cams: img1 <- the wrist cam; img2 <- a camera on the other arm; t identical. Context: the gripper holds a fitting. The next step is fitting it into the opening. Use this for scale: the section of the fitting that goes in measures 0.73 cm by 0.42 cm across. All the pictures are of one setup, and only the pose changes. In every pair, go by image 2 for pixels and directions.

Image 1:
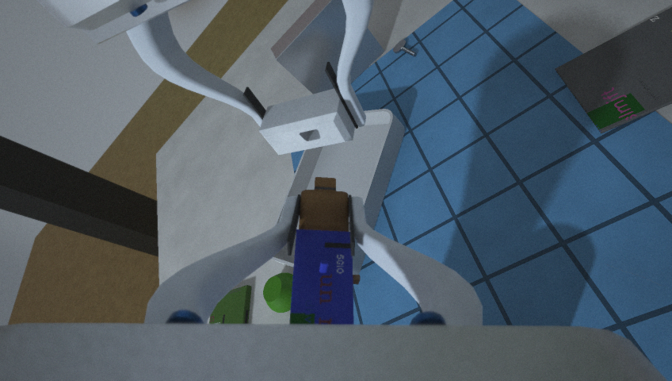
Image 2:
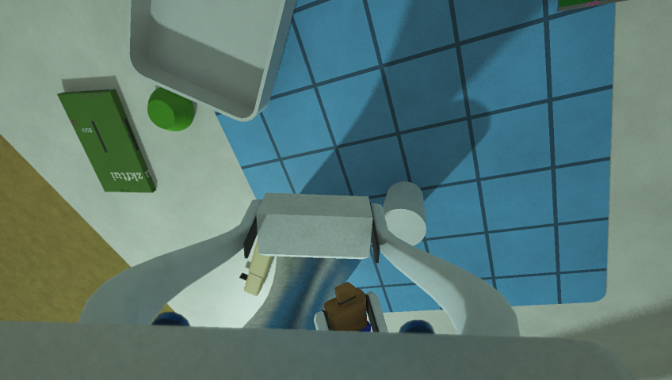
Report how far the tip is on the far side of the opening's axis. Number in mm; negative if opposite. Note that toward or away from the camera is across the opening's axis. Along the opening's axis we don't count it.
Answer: 5.2
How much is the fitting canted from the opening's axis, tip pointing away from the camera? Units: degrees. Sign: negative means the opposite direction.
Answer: -5
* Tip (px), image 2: x=344, y=287
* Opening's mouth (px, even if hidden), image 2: x=325, y=250

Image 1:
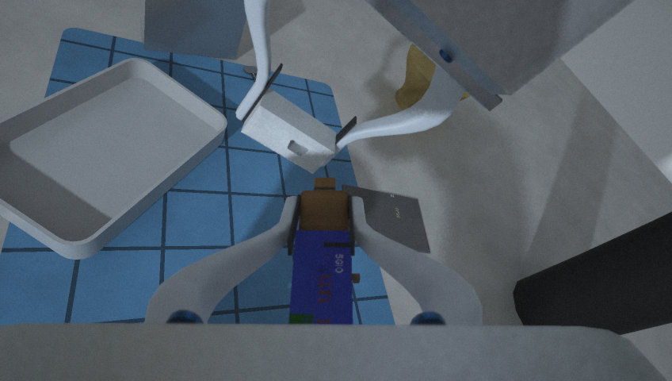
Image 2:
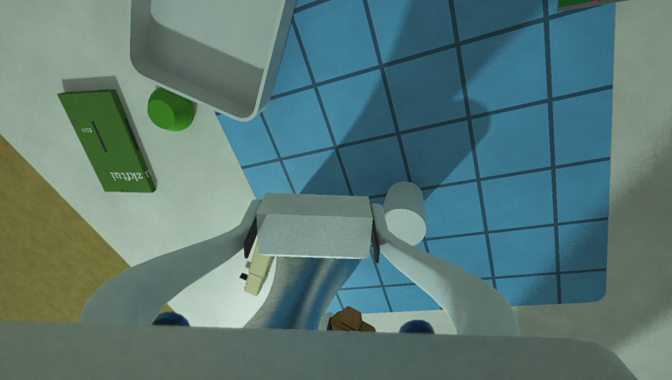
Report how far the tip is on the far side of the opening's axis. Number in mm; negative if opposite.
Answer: -7.8
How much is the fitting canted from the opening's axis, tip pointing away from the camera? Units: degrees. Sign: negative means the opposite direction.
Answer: -8
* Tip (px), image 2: x=351, y=313
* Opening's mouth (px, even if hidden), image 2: x=325, y=250

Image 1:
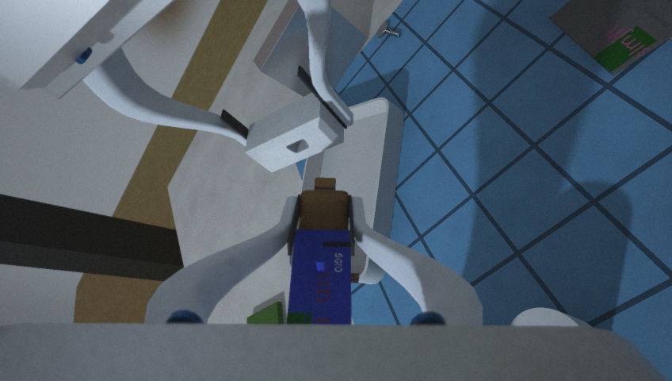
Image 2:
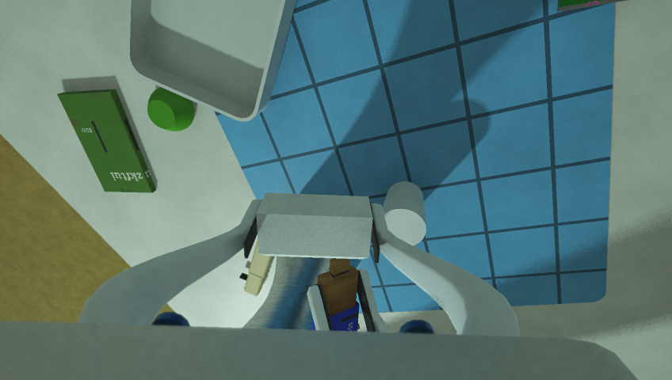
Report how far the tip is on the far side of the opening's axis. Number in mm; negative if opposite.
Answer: 10.2
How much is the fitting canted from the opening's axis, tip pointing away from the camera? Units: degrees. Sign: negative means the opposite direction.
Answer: 1
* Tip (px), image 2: x=338, y=260
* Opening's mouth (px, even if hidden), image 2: x=325, y=250

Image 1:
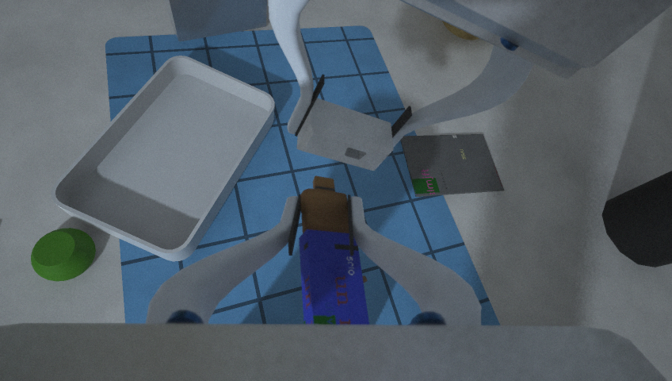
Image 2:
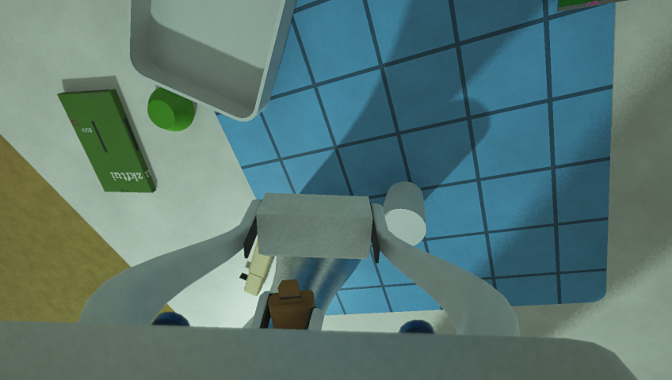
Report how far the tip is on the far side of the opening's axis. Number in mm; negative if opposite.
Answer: 2.2
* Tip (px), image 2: x=288, y=283
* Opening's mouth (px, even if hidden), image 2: x=325, y=250

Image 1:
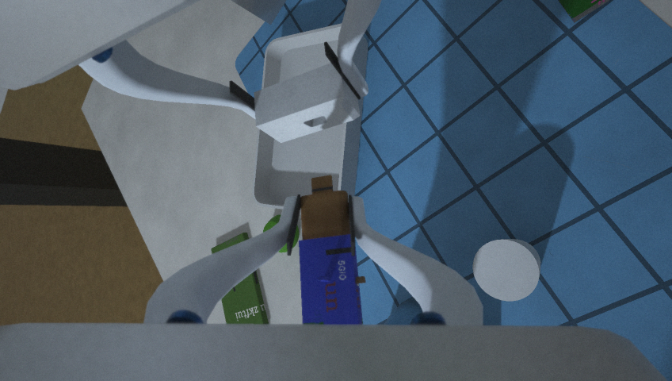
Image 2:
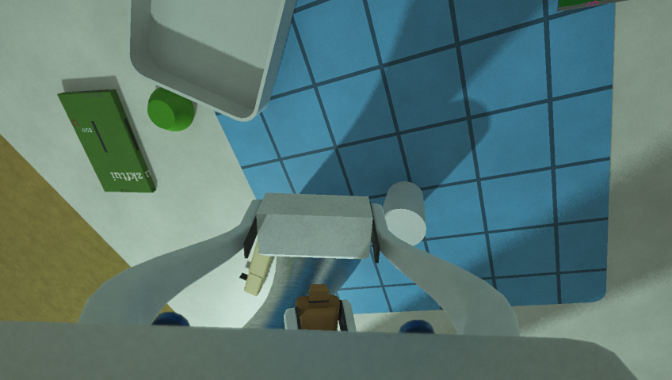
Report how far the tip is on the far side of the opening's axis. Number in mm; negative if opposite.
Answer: 4.8
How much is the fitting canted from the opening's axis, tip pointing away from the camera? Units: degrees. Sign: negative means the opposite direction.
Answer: 1
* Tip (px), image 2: x=318, y=287
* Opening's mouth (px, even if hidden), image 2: x=325, y=250
